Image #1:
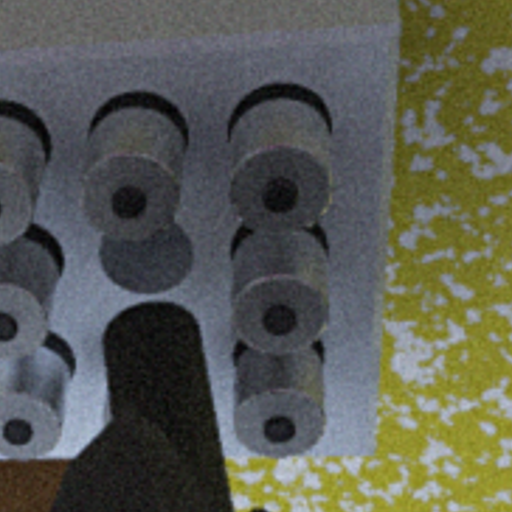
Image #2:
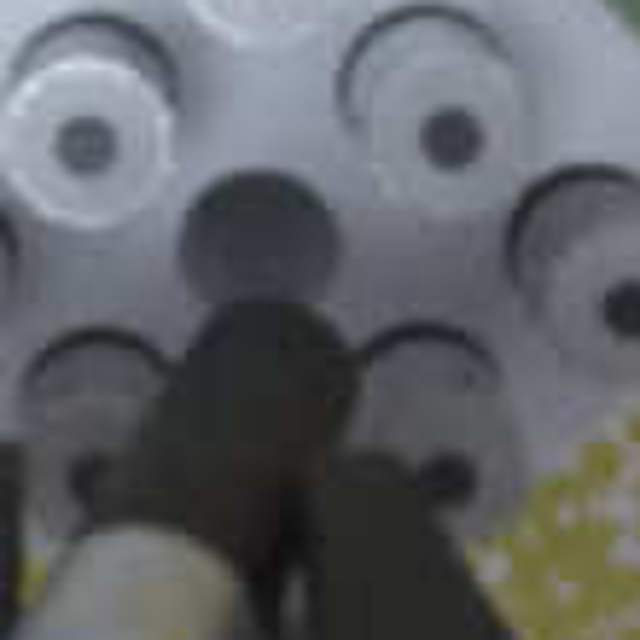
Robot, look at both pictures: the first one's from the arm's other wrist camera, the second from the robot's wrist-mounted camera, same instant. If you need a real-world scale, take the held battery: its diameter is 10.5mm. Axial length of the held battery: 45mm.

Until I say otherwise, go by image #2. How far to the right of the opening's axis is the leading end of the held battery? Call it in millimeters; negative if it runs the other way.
-0.4

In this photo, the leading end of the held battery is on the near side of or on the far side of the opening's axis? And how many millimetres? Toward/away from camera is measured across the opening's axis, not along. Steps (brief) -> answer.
Image #2: tip at (272, 379), opening at (258, 248)
Image #1: tip at (150, 334), opening at (146, 255)
Let g be the gap along the axis, d the offset away from image #2's camera, and s the offset to the right in image #2
s ≈ -0.4 mm
In image #2 it looks 7.7 mm out along the axis: 0.29 g + 0.96 d = 7.7
In image #1 it looks 8.4 mm out along the axis: 0.53 g - 0.75 d - 0.4 s = 8.4
Solving: g = 18.8 mm, d = 2.3 mm
Final answer: 2.3 mm to the far side

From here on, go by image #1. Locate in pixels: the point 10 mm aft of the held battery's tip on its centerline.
(160, 401)

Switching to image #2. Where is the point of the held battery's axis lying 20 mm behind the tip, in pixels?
(206, 515)

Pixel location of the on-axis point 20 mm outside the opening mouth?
(274, 347)

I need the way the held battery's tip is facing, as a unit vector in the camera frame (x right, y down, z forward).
[0.28, -0.25, 0.93]

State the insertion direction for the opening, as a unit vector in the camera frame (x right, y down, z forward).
[0.07, -0.25, 0.97]

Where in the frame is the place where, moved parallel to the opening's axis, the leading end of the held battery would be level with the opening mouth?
(257, 282)

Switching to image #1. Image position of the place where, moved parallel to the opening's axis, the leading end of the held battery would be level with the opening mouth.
(160, 242)

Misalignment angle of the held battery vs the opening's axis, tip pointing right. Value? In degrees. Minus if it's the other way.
-10

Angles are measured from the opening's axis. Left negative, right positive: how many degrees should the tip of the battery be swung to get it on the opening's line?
10°
